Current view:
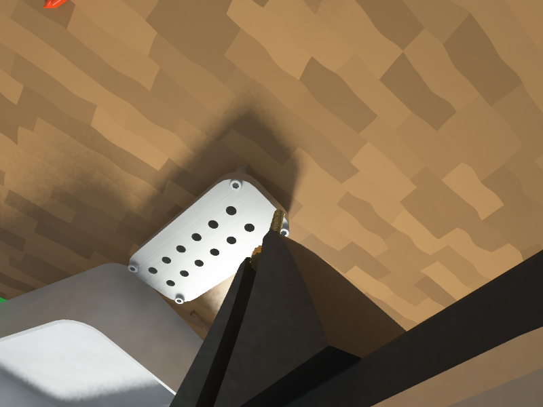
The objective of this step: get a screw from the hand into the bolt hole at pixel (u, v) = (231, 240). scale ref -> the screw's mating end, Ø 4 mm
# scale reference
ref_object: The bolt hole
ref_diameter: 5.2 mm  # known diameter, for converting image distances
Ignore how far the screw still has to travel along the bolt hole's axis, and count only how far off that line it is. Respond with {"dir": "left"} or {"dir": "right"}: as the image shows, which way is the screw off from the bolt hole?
{"dir": "right"}
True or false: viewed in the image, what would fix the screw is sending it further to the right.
False
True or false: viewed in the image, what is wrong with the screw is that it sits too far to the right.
True
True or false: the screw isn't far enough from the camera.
True
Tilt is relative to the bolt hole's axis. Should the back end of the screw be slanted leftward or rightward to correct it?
It should be slanted rightward.
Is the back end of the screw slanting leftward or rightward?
It slants leftward.
